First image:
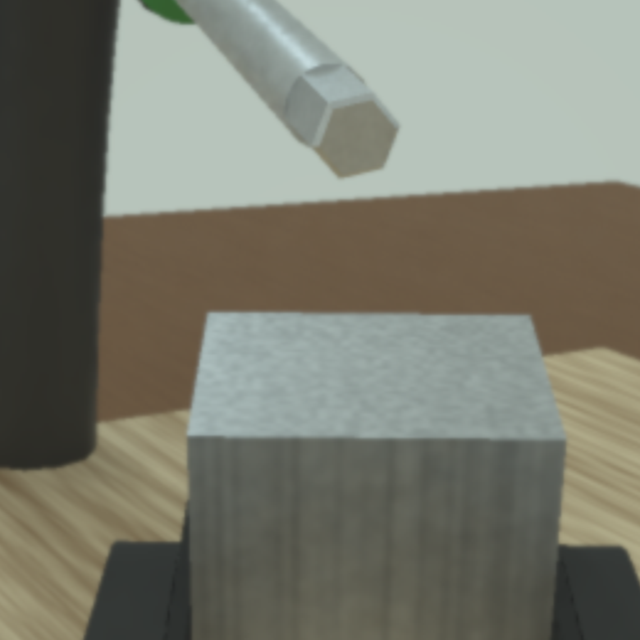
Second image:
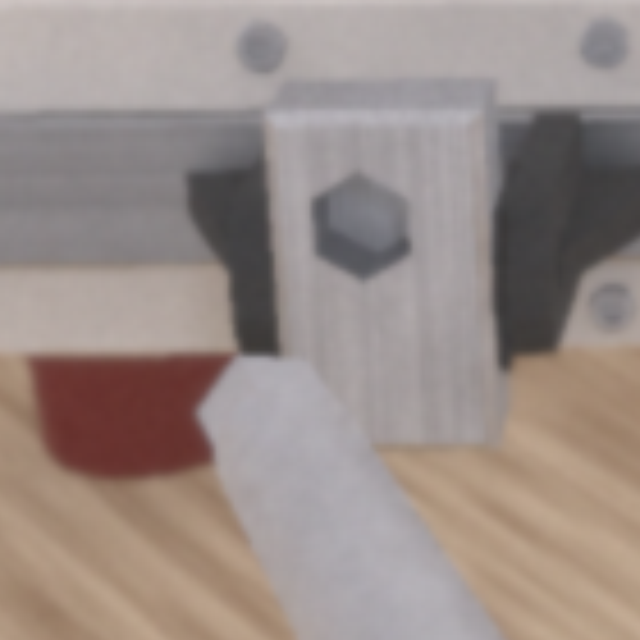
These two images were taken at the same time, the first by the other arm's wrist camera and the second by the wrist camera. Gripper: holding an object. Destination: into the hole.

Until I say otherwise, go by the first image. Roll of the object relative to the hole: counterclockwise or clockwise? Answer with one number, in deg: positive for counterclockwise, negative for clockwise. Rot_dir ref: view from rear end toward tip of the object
21
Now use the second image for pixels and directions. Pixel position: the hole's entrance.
(360, 227)
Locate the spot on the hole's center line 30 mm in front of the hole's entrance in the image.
(314, 316)
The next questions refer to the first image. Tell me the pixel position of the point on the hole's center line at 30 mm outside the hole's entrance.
(375, 266)
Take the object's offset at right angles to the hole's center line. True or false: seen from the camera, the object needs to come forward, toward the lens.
False
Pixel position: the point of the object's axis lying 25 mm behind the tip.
(288, 67)
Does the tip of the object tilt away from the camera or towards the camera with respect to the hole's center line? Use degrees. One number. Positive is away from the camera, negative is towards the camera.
3
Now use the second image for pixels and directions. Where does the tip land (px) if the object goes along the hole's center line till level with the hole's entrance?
(369, 214)
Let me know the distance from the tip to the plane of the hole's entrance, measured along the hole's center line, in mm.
60.2
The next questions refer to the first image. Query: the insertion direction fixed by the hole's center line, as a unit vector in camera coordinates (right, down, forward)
[0.01, 0.40, -0.92]
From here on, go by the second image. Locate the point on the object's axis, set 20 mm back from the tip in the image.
(315, 499)
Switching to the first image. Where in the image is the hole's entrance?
(389, 452)
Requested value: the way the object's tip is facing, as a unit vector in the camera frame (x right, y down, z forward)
[0.29, 0.41, -0.87]
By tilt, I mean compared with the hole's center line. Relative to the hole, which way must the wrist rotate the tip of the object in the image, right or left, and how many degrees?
Left, 16 degrees
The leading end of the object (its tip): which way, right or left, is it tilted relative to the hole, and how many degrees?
Right, 16°
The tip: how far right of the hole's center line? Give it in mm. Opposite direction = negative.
-0.7
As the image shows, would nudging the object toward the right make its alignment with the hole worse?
No
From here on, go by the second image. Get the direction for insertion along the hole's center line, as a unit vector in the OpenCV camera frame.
[-0.01, -0.39, 0.92]
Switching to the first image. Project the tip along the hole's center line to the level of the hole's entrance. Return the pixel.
(376, 436)
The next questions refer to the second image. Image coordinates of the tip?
(266, 415)
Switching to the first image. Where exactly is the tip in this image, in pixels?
(357, 137)
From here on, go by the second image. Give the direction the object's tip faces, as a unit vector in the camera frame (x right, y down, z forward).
[-0.29, -0.36, 0.89]
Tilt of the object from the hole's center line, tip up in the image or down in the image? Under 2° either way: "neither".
neither
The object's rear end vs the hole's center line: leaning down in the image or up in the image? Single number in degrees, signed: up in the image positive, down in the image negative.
1
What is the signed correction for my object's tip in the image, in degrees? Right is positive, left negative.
16°
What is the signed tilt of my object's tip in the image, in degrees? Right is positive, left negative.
-16°
